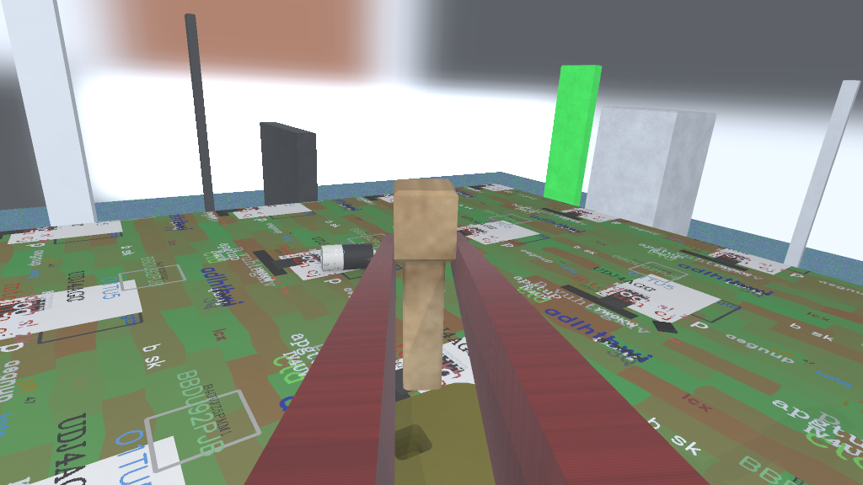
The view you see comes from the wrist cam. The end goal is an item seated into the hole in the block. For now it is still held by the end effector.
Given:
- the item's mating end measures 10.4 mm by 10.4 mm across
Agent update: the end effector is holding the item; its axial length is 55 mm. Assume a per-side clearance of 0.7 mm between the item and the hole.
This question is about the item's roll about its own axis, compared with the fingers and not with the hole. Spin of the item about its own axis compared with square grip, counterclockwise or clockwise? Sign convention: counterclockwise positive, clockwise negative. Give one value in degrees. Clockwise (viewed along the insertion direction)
0

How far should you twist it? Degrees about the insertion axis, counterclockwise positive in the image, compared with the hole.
+24

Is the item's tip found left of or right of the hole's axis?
right

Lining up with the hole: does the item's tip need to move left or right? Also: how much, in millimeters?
4 mm left

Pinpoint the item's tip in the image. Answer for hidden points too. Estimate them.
[421, 379]

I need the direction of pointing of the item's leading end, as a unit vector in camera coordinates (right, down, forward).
[-0.02, 0.94, 0.34]

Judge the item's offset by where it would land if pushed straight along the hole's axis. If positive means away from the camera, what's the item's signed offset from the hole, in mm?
-3 mm

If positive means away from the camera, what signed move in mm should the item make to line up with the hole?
+3 mm

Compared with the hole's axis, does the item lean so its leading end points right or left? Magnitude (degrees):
2 degrees left

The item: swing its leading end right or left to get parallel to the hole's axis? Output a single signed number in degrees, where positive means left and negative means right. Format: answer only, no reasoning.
-2

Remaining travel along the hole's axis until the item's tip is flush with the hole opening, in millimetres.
24 mm

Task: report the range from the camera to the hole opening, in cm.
15.1 cm

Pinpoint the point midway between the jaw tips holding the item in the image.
[422, 249]

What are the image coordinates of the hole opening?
[408, 441]

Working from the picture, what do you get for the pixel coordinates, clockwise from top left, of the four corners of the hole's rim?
[383, 435], [417, 422], [434, 447], [398, 462]

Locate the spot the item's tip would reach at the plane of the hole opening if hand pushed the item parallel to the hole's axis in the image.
[422, 447]

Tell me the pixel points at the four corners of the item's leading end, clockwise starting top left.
[404, 369], [437, 368], [440, 389], [404, 390]
